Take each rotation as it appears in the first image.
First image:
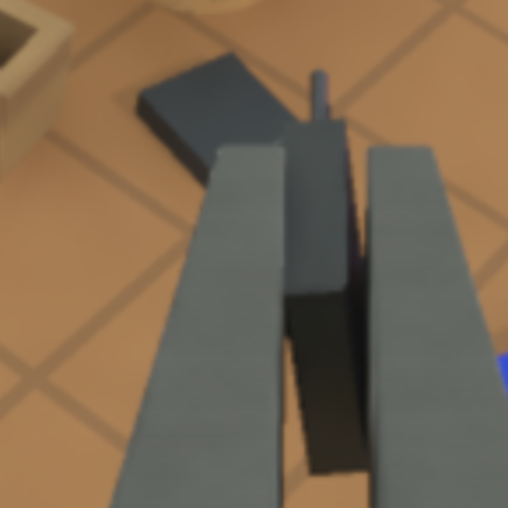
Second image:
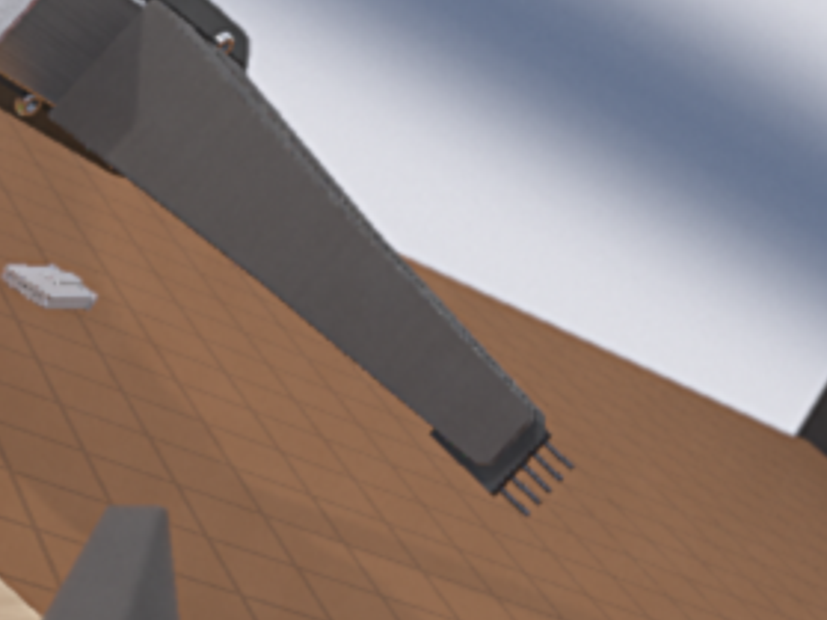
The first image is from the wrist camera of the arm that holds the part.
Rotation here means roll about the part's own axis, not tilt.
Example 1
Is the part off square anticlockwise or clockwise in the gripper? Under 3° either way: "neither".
anticlockwise
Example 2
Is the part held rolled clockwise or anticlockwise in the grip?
anticlockwise
